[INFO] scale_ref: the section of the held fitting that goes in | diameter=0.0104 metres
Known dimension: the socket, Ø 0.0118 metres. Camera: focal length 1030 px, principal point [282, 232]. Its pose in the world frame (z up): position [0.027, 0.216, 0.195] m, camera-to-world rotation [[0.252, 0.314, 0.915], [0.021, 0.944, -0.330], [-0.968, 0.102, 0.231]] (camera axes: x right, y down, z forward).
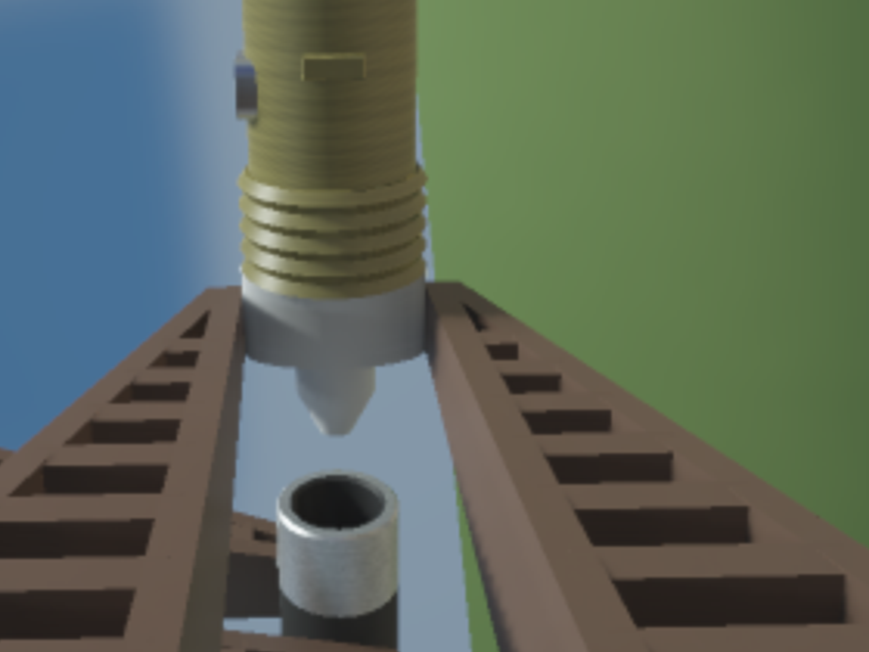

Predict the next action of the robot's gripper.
It's lined up and straight, so guide it straight in.

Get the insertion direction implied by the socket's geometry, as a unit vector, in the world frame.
[0.60, 0.78, 0.14]

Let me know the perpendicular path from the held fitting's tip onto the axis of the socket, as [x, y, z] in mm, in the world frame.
[-0.1, 0.1, 0.0]

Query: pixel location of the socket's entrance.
[337, 501]

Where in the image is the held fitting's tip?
[336, 428]

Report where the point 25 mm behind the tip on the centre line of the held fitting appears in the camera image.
[333, 250]

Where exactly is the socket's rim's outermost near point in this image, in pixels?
[337, 527]

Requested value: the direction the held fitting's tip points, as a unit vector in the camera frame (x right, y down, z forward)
[0.03, 0.94, 0.33]

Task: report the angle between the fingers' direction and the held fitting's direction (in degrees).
89

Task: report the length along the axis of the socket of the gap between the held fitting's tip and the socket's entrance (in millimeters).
11.1

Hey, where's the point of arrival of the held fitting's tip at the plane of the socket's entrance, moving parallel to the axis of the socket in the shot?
[337, 500]

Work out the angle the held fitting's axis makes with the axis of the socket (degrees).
0
